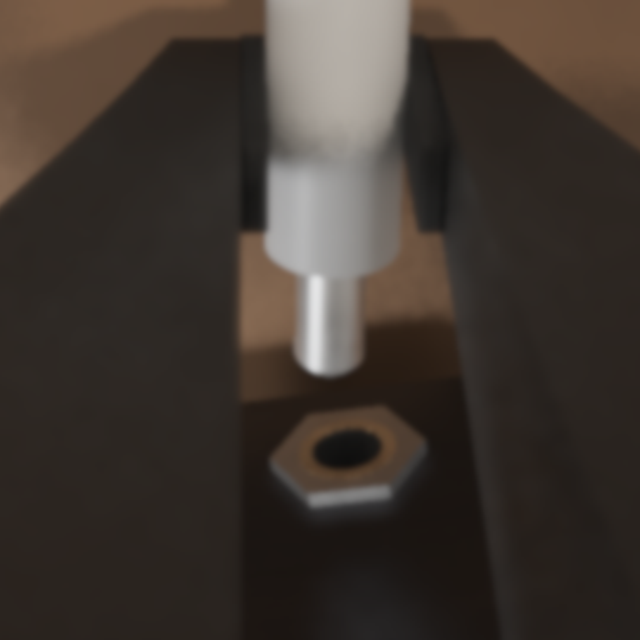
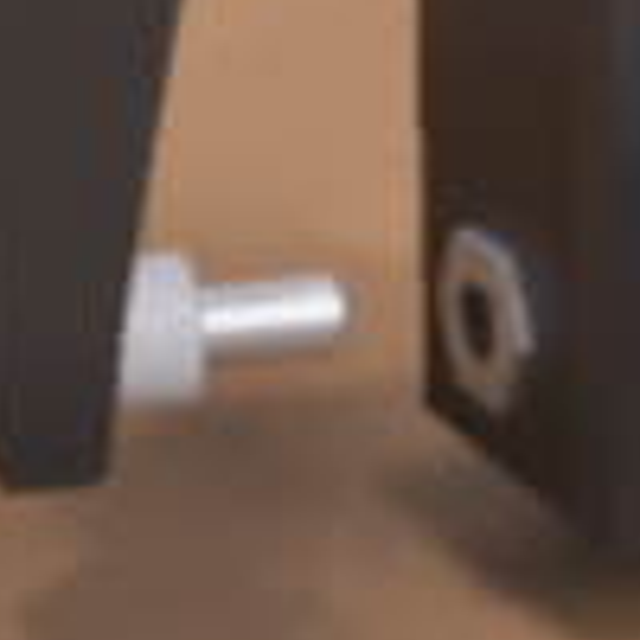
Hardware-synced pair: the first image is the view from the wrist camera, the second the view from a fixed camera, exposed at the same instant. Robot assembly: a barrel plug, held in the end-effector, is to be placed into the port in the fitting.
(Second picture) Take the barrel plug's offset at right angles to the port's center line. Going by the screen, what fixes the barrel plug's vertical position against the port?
Bring it lower
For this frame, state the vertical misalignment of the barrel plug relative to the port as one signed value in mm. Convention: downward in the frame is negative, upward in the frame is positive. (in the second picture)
+2.2 mm
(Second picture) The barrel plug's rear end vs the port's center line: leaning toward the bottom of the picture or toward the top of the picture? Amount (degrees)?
4.5° up
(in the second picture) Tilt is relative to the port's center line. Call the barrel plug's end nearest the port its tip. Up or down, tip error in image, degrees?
Down 4.5°
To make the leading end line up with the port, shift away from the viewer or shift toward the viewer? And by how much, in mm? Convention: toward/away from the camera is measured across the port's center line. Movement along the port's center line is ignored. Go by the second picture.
1.0 mm away
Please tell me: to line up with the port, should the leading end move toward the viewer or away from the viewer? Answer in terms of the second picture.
away
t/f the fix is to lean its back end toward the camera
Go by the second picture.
true
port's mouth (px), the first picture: (347, 448)
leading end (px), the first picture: (329, 362)
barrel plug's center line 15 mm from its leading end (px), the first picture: (333, 198)
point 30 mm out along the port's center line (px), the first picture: (293, 130)
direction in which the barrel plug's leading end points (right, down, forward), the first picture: [0.00, 0.91, 0.41]
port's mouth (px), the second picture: (477, 322)
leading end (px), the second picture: (341, 314)
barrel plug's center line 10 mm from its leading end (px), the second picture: (199, 328)
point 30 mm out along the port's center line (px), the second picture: (71, 396)
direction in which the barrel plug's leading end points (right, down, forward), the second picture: [0.96, -0.08, 0.27]
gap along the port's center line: 10.2 mm
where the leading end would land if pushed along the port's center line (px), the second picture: (477, 290)
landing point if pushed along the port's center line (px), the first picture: (346, 466)
